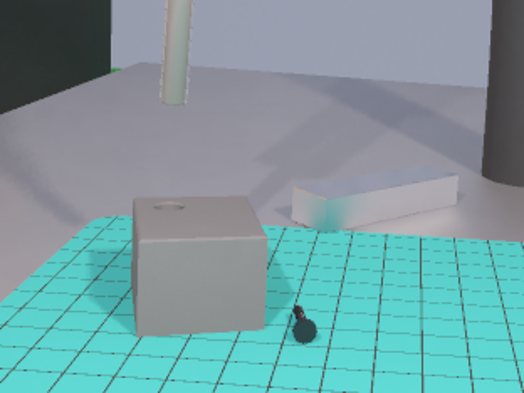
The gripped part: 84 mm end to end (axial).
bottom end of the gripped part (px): (173, 102)
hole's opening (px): (169, 206)
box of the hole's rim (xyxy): [154, 202, 183, 210]
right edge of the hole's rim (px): (183, 206)
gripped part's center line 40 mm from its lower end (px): (179, 8)
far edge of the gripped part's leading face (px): (173, 100)
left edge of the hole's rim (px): (154, 206)
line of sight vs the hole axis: 74°
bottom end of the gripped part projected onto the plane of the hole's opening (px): (170, 205)
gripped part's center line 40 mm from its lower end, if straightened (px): (175, 7)
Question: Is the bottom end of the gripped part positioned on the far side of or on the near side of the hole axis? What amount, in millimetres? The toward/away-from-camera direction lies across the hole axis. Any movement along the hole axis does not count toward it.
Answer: Unclear from this view: somewhere between 6 mm to the near side and 5 mm to the far side. A closer look or another angle would help.
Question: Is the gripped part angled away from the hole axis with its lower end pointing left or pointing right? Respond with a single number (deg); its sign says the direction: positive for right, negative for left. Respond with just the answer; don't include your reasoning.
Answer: -2
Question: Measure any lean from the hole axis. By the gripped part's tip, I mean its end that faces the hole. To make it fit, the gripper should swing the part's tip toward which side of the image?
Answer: Right
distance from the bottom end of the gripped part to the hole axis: 1 mm
